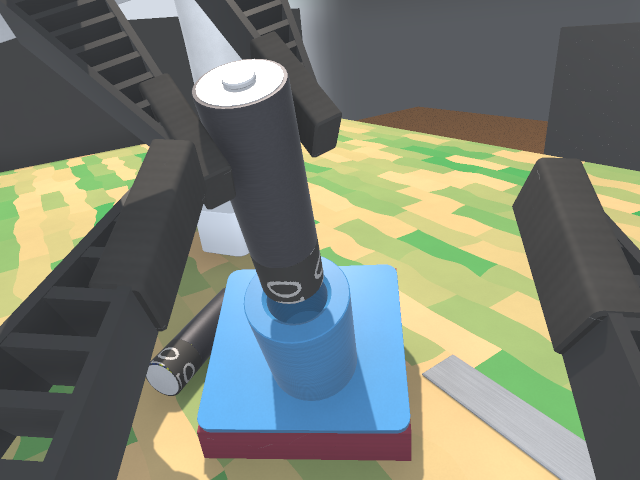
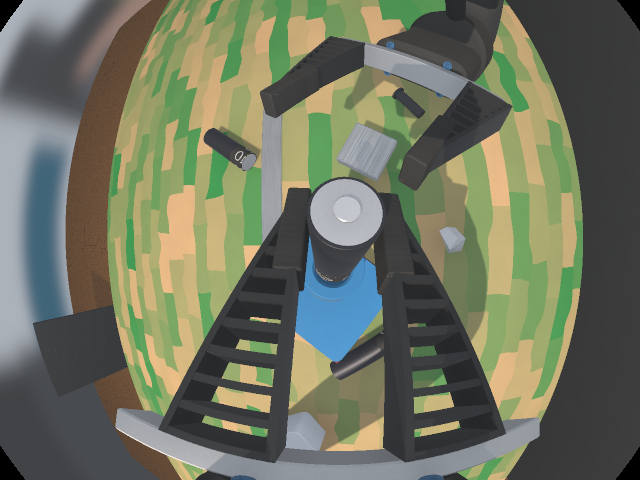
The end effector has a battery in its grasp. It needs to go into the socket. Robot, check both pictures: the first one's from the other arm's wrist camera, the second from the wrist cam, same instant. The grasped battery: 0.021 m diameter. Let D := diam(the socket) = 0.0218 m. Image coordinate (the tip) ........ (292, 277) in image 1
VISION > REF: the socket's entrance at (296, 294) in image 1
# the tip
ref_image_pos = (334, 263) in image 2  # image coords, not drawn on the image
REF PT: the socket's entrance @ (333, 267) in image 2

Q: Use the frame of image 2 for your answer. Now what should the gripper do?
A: It's lined up and straight, so push it straight in.
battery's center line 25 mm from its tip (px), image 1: (278, 226)
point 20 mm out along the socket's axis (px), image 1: (286, 258)
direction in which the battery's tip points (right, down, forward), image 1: [0.11, 0.66, 0.74]
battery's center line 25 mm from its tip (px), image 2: (336, 252)
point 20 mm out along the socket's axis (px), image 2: (335, 259)
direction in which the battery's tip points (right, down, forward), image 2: [0.01, 0.29, 0.96]
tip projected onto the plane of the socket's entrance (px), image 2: (333, 266)
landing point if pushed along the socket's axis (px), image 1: (297, 294)
